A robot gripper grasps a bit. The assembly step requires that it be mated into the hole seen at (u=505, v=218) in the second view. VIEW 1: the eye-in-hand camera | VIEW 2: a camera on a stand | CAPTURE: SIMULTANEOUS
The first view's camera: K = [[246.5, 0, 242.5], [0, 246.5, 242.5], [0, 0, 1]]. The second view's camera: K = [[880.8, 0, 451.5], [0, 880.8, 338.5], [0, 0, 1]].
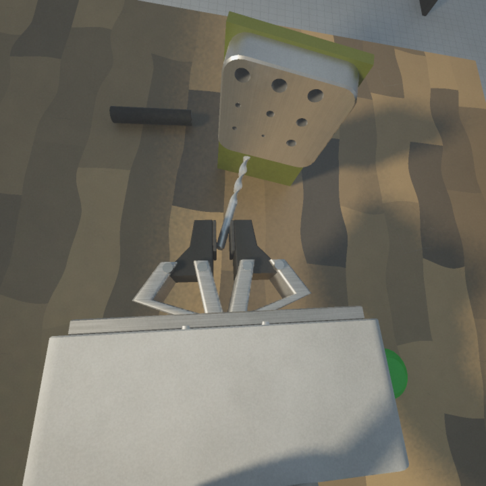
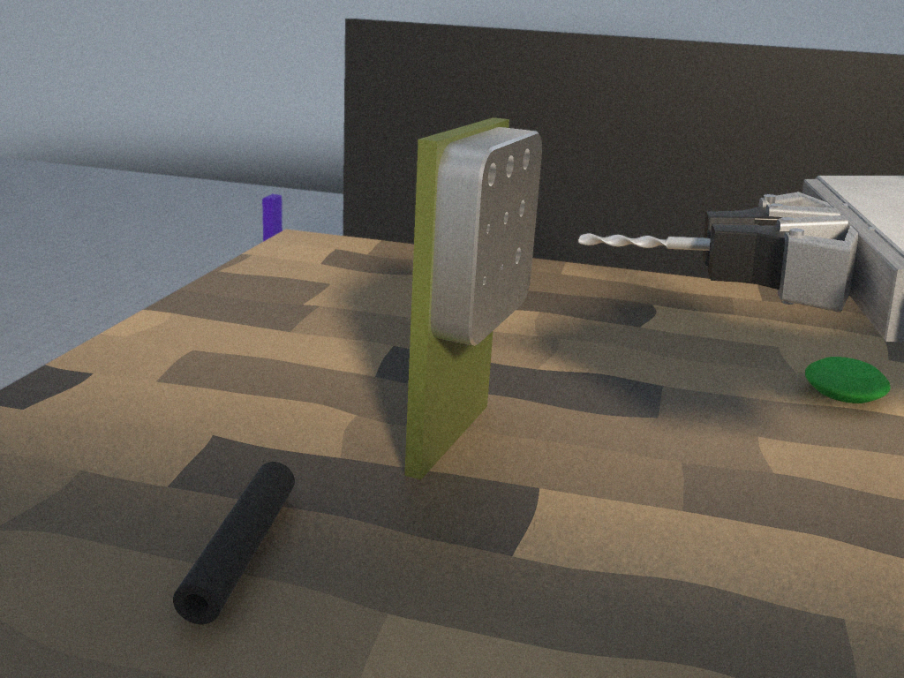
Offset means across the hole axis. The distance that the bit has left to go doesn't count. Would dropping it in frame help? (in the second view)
No
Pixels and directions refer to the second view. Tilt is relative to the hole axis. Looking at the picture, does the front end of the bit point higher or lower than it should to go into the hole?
lower
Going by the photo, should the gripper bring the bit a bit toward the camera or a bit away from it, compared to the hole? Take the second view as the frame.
A bit away from the camera, 8.0 mm.
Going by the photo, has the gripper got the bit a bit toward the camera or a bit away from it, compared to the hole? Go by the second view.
A bit toward the camera, 8.0 mm.
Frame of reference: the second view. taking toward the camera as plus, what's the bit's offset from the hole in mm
+8.0 mm
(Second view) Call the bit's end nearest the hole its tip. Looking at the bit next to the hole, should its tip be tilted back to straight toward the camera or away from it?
Its tip should be tilted back toward the camera.
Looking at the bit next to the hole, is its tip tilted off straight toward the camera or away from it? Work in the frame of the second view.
Its tip is tilted off away from the camera.
